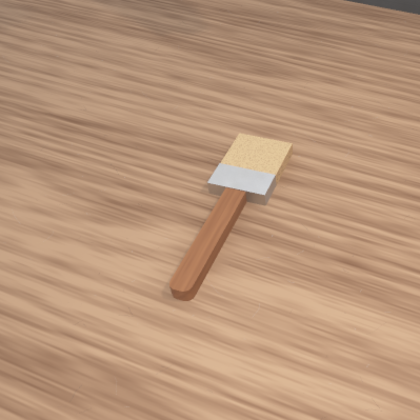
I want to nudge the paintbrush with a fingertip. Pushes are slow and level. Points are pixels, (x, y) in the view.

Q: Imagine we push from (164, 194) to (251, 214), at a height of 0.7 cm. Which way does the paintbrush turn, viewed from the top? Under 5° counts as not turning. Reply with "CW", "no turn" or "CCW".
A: CCW

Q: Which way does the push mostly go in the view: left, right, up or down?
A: right
